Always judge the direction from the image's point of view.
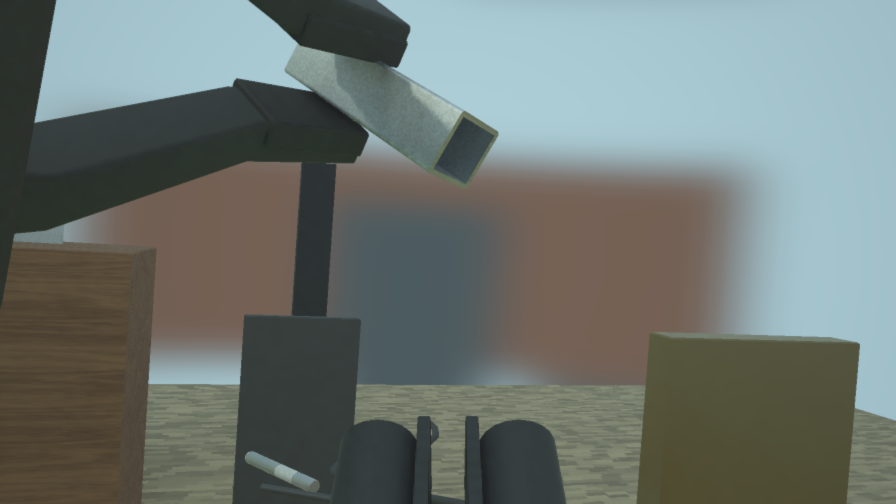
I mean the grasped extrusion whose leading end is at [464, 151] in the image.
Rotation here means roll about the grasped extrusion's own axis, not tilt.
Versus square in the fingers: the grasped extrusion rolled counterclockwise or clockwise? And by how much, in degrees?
clockwise, 14.4°
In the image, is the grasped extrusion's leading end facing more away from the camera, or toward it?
toward
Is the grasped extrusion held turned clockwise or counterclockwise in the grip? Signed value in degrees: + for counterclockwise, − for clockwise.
-14.4
